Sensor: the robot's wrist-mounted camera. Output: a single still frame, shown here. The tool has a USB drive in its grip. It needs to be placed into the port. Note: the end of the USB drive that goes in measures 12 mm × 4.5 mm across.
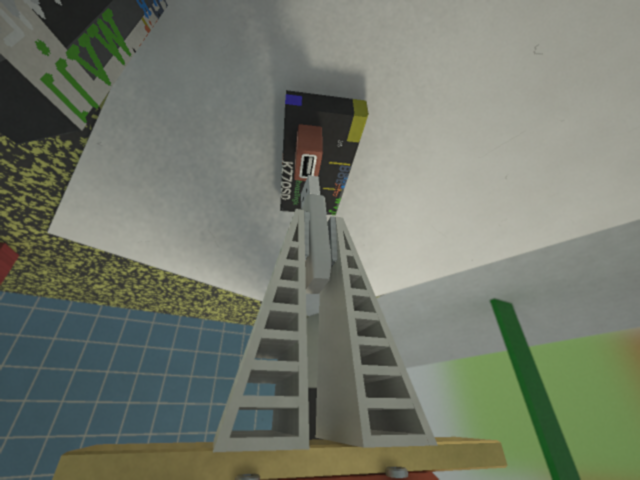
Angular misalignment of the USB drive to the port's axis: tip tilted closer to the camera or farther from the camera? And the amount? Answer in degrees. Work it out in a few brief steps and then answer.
If it were straight, the USB drive would be seen about 46° from end-on
It's seen about 45° from end-on
Its tail end leans 46 - 45 = 1° closer to the camera, so its tip points farther from the camera
Final answer: Farther, 1°
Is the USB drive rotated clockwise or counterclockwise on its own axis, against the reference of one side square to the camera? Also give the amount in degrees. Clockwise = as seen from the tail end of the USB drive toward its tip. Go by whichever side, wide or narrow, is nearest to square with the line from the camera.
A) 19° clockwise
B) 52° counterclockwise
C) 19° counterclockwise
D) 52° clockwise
A
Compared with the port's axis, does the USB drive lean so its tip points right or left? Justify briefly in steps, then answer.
Tip at (309, 185)
30 mm back along its center line: (313, 244)
If it were straight, that would be at (308, 245)
The difference has a component of 4.6 px right
At about 2.7 px/mm, that's 4.6 / 2.7 = 1.7 mm
Its tail end leans asin(1.7 / 30) = 3° that way, so its tip points left
Final answer: Left
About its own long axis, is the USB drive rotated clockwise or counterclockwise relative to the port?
Clockwise
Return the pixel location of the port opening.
(307, 166)
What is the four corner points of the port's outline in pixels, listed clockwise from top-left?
(303, 155), (314, 156), (311, 177), (301, 176)
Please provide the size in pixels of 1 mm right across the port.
2.2
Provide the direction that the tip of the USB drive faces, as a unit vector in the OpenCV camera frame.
[-0.06, -0.84, 0.54]
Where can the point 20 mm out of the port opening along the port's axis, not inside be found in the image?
(307, 201)
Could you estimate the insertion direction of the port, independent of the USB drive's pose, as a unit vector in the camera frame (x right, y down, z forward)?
[0.00, -0.85, 0.53]
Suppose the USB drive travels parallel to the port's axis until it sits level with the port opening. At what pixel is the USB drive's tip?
(309, 167)
